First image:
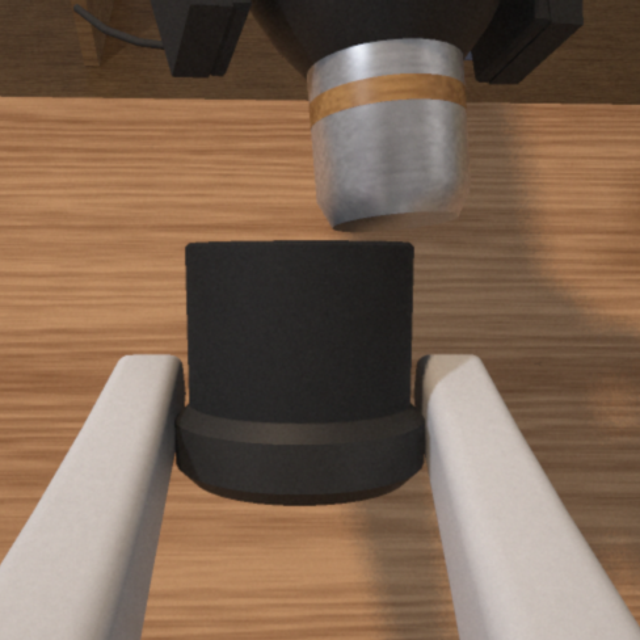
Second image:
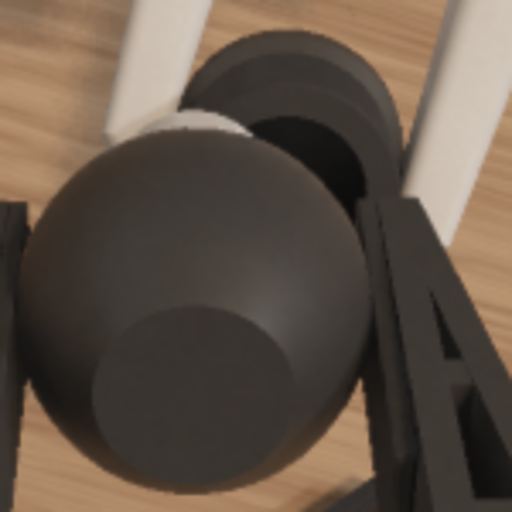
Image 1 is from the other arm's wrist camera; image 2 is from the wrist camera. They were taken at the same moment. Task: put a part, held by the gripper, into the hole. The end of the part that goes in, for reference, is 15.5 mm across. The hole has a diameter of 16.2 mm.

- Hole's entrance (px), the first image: (299, 243)
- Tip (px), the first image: (394, 222)
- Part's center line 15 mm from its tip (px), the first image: (384, 71)
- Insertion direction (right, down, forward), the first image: [0.00, 0.99, 0.17]
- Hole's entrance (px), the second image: (287, 194)
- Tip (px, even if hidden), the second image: (192, 175)
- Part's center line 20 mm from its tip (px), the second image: (193, 256)
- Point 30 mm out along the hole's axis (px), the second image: (288, 287)
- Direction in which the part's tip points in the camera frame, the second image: [-0.01, -0.35, 0.94]
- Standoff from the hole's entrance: 2.0 mm
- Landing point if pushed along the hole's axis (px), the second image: (193, 170)
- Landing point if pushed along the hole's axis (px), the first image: (394, 243)

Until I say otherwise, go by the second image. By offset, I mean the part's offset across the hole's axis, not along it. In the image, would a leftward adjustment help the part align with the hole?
No

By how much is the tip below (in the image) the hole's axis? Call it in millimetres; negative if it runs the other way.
-2.4

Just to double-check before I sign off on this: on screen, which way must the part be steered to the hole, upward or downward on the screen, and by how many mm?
Downward, 2.4 mm

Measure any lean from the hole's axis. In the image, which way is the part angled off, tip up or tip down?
Tip up

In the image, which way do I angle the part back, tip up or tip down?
Tip down

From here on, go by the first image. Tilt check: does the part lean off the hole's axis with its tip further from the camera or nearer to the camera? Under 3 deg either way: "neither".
Nearer

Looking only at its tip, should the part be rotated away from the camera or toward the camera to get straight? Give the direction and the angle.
Away from the camera, 5°
